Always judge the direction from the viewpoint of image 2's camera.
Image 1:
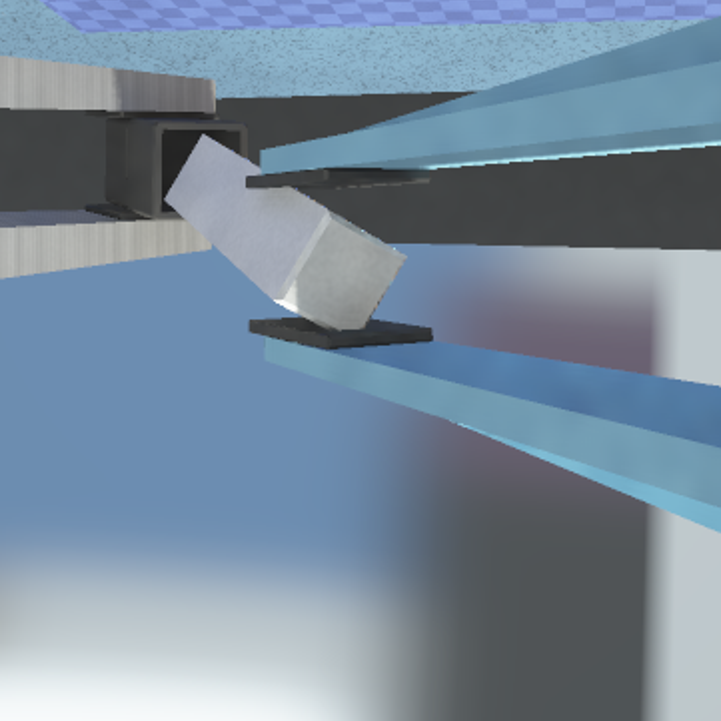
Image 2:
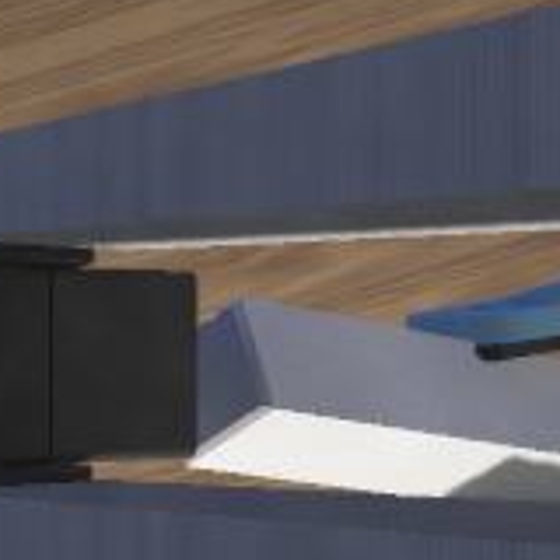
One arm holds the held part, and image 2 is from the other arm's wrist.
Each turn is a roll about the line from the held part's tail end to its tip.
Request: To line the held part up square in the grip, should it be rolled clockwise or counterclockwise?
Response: Clockwise
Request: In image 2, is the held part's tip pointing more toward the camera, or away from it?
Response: Toward
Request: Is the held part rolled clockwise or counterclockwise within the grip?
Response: Counterclockwise
